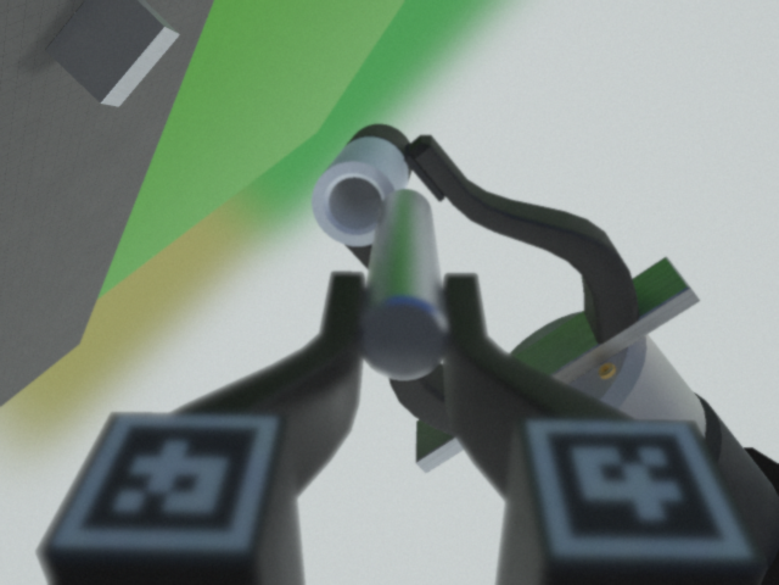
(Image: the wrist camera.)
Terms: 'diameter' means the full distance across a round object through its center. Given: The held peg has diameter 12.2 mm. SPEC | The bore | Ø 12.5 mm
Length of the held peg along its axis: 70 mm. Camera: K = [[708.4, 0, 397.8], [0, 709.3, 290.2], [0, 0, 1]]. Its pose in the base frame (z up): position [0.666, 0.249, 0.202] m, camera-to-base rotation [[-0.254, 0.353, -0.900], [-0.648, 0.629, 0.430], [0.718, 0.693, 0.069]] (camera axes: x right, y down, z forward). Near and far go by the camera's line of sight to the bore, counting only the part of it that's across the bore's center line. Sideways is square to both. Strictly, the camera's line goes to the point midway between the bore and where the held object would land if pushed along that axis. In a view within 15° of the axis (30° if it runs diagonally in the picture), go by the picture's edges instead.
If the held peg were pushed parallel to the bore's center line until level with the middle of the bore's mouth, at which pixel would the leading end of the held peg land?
[405, 213]

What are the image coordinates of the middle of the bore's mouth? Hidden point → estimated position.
[354, 204]

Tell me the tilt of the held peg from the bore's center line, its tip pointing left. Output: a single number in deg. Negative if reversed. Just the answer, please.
3

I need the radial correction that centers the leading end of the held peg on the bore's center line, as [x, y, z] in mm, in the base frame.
[1.9, 6.5, -9.6]

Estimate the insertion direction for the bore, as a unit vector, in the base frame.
[-0.99, 0.09, -0.14]

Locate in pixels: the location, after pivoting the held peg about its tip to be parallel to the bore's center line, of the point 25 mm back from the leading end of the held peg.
[393, 252]

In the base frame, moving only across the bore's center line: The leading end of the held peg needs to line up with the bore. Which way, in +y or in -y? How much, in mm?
6.5 mm +y

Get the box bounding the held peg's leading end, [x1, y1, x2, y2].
[381, 191, 428, 237]

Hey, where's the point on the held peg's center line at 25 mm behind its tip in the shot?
[404, 245]

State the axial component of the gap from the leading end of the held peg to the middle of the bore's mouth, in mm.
1.4

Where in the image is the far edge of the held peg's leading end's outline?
[396, 235]

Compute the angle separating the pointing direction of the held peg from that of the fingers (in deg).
11

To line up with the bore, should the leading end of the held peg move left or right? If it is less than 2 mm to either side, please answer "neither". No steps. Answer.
left

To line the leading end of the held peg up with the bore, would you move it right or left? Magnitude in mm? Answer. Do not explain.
11.4 mm left

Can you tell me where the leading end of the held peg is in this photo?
[405, 214]

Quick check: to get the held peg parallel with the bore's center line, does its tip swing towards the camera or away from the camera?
towards

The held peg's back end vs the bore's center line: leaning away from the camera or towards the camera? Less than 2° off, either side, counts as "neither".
towards
